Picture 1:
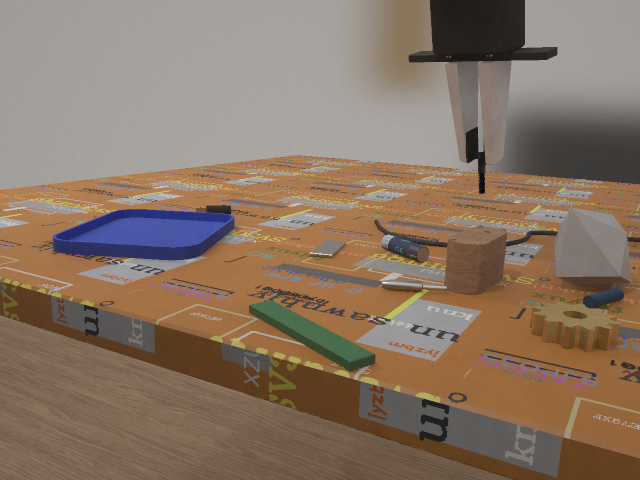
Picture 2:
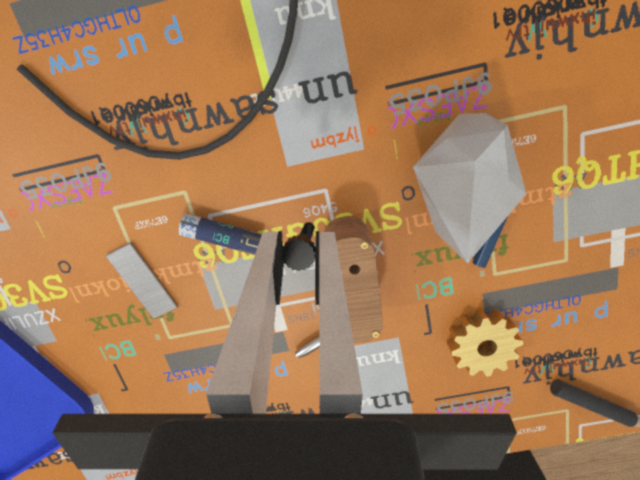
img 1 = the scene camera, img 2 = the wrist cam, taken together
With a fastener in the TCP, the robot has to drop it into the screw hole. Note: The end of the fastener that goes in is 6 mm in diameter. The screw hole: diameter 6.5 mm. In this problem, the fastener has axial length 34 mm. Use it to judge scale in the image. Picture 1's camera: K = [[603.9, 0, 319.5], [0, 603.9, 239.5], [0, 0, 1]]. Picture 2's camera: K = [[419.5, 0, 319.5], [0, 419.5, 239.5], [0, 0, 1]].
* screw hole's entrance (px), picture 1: (487, 231)
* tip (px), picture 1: (481, 193)
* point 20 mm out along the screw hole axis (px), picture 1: (490, 206)
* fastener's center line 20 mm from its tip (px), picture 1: (481, 169)
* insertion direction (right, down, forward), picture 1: [-0.03, 0.97, 0.23]
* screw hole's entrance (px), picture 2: (354, 269)
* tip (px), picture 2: (309, 227)
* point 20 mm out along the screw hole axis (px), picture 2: (357, 286)
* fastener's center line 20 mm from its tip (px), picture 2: (303, 242)
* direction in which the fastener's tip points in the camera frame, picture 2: [0.11, -0.37, 0.92]
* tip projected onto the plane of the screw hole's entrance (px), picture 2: (310, 212)
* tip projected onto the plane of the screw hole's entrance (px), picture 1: (479, 221)

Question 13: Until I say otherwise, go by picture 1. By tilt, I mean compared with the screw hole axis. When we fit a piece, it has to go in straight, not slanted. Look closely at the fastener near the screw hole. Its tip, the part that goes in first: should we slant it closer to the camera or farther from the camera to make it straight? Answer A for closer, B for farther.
B

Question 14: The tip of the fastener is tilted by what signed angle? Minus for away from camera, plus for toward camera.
+3°

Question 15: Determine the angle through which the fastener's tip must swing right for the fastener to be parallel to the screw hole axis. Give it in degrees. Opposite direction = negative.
-6

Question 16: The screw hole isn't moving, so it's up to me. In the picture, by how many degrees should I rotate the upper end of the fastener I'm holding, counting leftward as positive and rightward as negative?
-6°

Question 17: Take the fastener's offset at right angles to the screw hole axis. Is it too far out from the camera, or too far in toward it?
Too far out from the camera, 42.1 mm.
